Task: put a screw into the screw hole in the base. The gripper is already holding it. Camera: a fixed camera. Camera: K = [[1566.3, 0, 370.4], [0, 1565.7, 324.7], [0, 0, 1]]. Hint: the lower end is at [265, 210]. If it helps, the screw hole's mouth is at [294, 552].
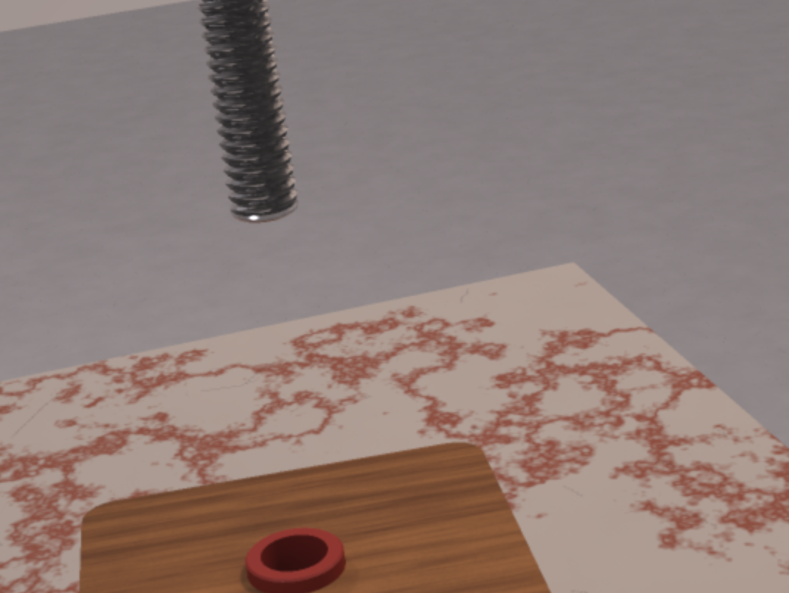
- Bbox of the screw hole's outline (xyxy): [260, 534, 328, 571]
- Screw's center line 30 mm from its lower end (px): [238, 39]
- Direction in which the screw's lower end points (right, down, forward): [0.11, 0.90, 0.42]
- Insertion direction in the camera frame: [0.11, 0.91, 0.40]

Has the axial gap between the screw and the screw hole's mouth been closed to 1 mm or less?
No
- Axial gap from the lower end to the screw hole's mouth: 66.5 mm
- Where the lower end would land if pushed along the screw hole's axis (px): [314, 543]
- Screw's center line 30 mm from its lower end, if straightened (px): [239, 38]

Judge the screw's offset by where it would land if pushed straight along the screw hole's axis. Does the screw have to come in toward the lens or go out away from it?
in

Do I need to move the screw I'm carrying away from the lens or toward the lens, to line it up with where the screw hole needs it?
I need to move it toward the lens.

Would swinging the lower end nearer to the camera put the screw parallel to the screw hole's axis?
Yes

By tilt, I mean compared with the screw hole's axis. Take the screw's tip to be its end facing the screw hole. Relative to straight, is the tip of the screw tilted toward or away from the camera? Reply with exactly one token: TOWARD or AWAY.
AWAY
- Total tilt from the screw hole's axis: 2°
